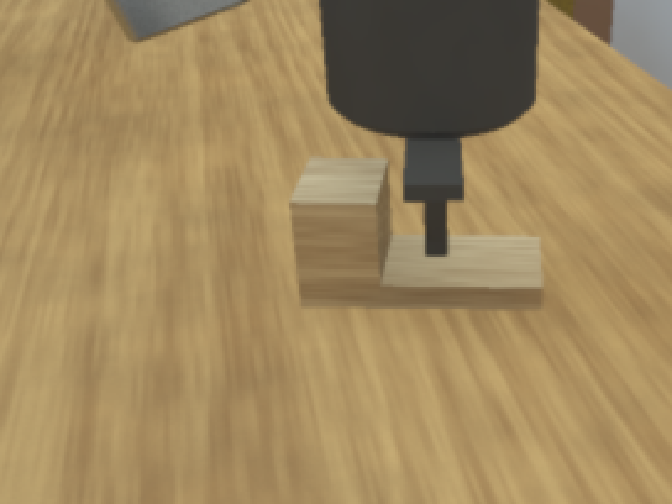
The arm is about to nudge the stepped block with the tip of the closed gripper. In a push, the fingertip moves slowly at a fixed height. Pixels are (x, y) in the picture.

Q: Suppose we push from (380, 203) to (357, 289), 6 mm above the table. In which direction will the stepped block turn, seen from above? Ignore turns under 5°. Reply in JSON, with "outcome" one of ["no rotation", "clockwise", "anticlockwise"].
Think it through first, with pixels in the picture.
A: In the picture, it goes mostly down.
The center of mass is at (383, 244). Projected to the push's height, it's at (385, 267).
The push's line passes left of the center of mass.
Pushing down, left of the center of mass, turns it counterclockwise.
Answer: {"outcome": "anticlockwise"}
